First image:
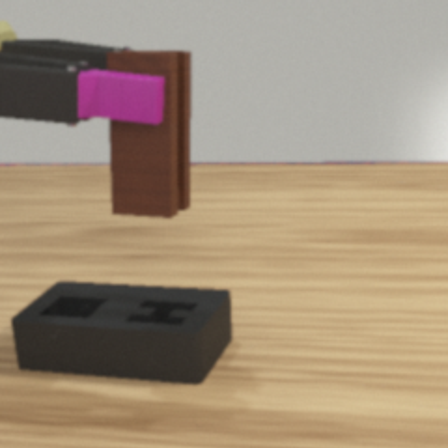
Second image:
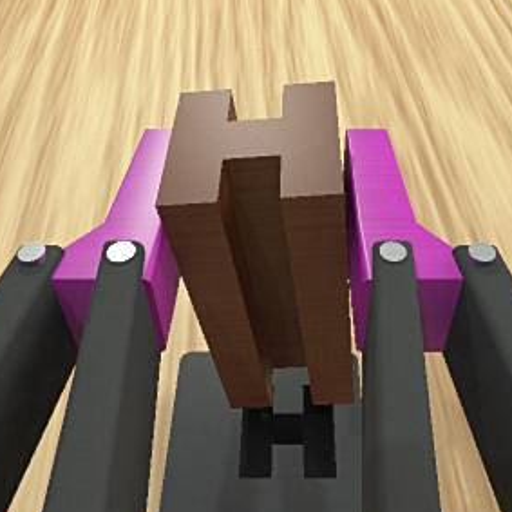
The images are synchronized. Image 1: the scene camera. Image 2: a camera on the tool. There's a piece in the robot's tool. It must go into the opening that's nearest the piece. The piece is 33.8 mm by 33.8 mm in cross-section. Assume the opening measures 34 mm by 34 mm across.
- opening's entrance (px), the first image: x=161, y=312
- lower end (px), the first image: x=152, y=210
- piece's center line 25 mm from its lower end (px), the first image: x=151, y=163
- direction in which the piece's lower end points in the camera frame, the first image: [0.00, 0.91, 0.42]
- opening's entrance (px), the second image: x=287, y=429
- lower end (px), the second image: x=292, y=349
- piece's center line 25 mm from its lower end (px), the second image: x=283, y=300
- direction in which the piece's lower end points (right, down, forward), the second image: [0.10, 0.70, 0.70]
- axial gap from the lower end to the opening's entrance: 60.0 mm
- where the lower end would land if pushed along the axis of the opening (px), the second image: x=292, y=430
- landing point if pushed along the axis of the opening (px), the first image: x=159, y=313
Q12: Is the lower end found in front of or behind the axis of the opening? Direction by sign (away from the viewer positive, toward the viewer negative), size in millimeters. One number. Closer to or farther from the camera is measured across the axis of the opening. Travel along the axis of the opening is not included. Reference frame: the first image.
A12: -1.4
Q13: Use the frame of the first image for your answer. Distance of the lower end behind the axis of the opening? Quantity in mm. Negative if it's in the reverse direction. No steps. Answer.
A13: -1.4
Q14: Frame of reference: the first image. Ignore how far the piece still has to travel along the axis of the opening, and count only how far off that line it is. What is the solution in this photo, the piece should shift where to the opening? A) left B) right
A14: B
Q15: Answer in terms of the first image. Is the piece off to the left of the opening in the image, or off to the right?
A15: It's off to the left.
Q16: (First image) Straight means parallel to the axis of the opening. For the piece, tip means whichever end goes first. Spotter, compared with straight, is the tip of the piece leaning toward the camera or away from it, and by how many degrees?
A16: Toward the camera, 4°
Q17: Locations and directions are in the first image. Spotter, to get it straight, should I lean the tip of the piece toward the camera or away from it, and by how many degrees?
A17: Away from the camera, 4°
